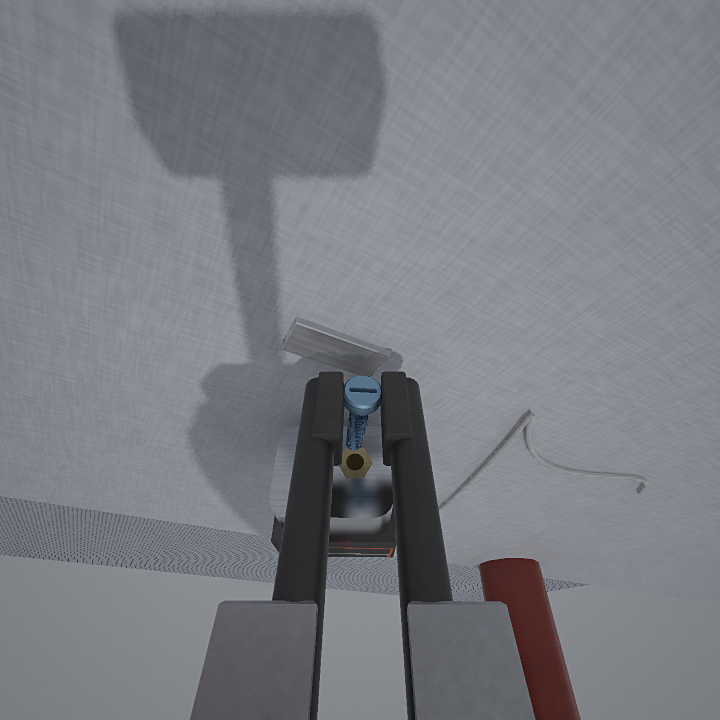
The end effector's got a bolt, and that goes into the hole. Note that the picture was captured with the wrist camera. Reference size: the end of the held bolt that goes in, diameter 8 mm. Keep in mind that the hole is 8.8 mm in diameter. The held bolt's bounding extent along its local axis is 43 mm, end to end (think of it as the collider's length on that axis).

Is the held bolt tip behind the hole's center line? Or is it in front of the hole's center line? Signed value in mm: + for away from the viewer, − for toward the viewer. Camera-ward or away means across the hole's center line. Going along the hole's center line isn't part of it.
2.7

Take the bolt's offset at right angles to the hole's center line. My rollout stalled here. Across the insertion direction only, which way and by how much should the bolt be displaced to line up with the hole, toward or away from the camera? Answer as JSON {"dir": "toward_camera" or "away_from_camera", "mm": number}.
{"dir": "toward_camera", "mm": 2.7}

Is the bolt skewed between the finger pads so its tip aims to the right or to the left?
left

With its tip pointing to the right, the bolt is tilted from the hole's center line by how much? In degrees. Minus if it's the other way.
-6

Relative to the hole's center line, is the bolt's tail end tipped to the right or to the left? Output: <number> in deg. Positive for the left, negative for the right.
-6
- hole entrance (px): (355, 461)
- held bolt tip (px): (353, 443)
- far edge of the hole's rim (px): (354, 453)
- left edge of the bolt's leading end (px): (345, 443)
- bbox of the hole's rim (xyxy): [346, 453, 363, 470]
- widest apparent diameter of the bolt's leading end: 16 px
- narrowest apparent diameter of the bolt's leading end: 15 px
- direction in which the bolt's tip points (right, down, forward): [-0.09, 0.63, 0.77]
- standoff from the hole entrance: 14.2 mm
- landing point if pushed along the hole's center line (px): (354, 456)
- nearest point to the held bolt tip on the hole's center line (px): (354, 448)
